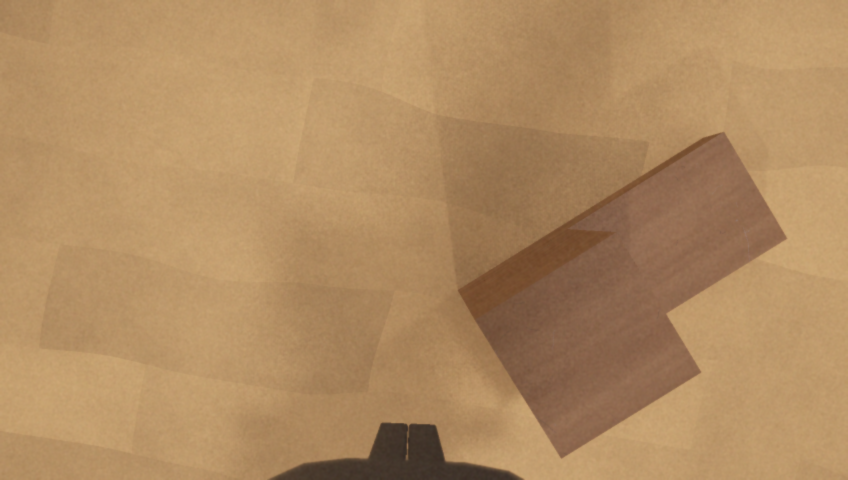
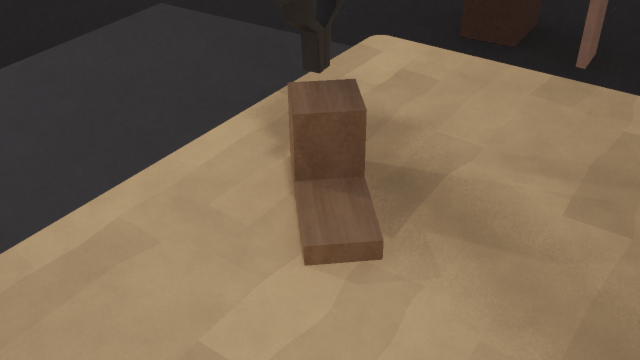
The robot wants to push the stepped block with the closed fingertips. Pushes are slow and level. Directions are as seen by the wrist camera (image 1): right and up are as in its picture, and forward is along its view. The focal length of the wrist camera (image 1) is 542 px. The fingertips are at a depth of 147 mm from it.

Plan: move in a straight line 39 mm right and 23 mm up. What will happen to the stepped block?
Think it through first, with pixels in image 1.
The push goes from (407, 447) to (549, 364).
In image 1, it goes mostly right.
The center of mass is at (588, 299). Projected to the push's height, it's at (623, 315).
The push's line passes through the center of mass.
Pushing right, through the center of mass, slides it with almost no turn.
Answer: It slides along with almost no turn.

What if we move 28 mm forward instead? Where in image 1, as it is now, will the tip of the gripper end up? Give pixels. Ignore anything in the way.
(410, 414)
